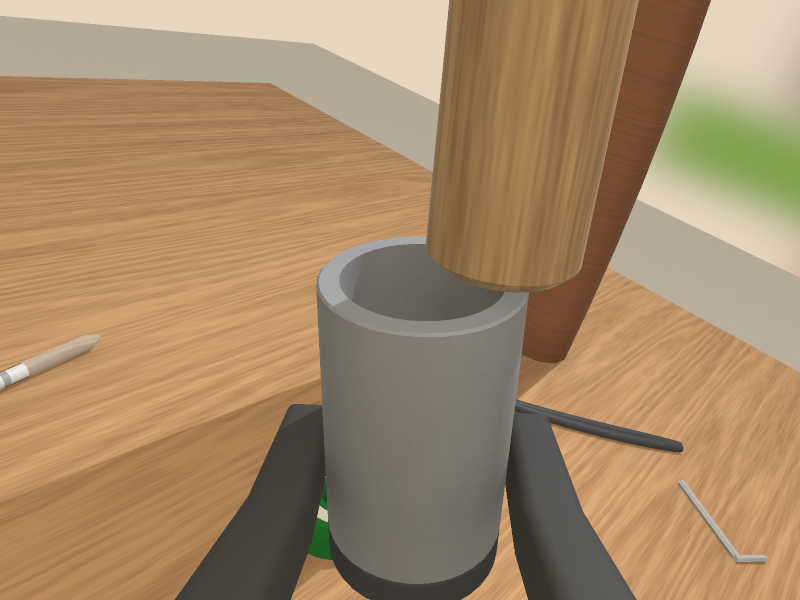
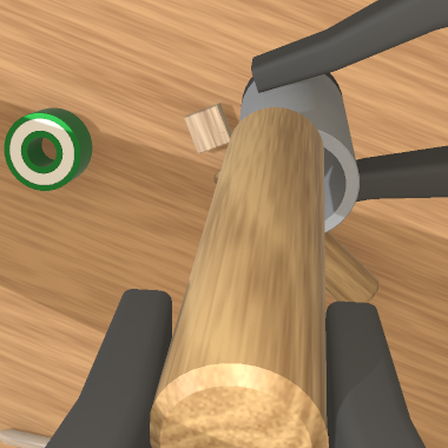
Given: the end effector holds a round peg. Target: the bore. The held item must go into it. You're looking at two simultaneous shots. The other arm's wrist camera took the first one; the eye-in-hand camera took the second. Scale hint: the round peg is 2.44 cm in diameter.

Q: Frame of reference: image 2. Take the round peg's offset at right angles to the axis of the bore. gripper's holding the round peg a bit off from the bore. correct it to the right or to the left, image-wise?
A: to the right
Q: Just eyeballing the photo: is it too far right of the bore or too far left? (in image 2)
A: It's too far left.
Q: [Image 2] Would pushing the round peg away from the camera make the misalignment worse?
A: No
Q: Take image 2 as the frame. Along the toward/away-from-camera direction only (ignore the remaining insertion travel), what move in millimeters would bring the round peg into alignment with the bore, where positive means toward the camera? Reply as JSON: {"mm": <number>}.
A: {"mm": -11.5}
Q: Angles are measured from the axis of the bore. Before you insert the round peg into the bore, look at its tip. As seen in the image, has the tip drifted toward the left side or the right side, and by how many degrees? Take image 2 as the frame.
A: The right side, 3 degrees
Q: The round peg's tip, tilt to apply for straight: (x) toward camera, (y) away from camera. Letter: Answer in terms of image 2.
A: x
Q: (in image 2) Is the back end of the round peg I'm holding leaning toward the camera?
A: Yes.
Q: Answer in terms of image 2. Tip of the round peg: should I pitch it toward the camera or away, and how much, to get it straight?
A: Toward, 2°
